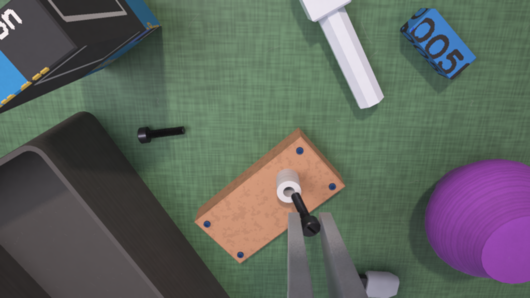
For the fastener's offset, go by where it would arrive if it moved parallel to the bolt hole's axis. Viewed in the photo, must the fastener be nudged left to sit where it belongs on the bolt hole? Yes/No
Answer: Yes

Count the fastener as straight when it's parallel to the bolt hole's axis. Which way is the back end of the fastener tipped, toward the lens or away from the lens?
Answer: Away from the lens

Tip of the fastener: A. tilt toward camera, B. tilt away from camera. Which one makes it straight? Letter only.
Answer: B

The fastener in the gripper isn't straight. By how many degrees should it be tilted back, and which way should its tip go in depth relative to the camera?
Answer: 13°, tip away from the camera

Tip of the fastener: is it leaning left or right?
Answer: Left.
